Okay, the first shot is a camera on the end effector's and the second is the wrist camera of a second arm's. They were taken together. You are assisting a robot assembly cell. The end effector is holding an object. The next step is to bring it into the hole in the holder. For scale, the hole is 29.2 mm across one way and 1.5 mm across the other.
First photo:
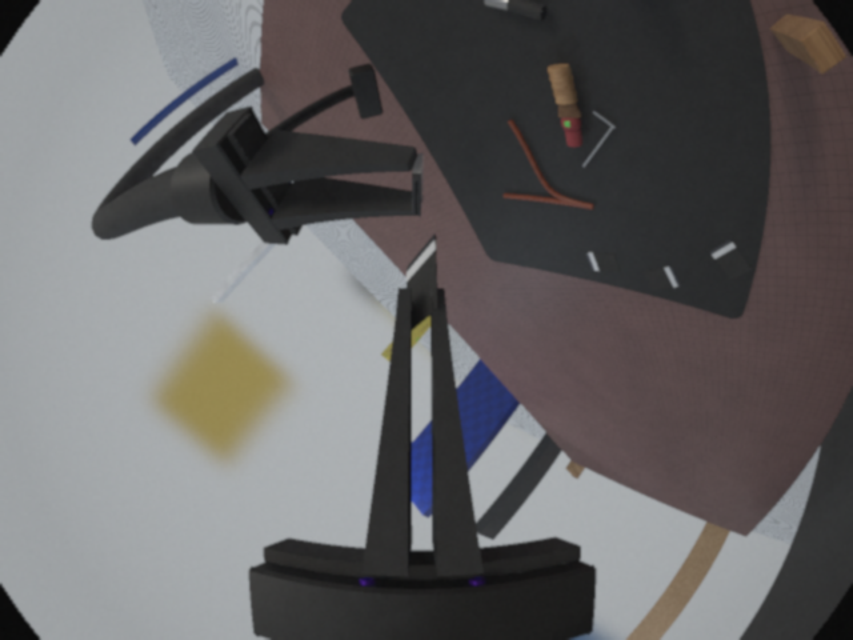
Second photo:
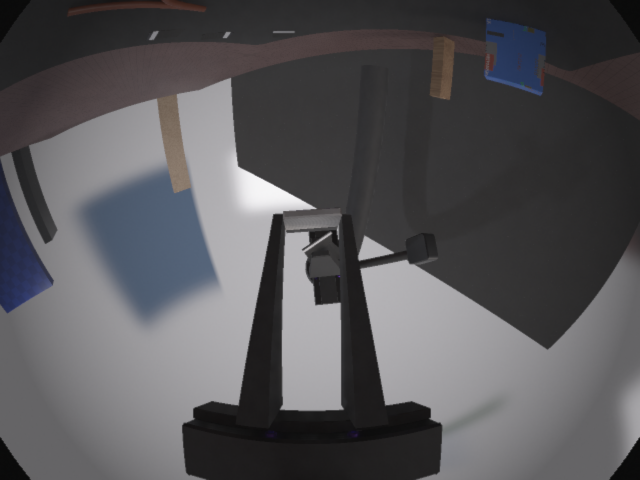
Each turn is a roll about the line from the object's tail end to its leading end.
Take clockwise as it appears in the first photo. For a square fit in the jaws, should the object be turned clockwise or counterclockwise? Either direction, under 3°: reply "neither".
Counterclockwise
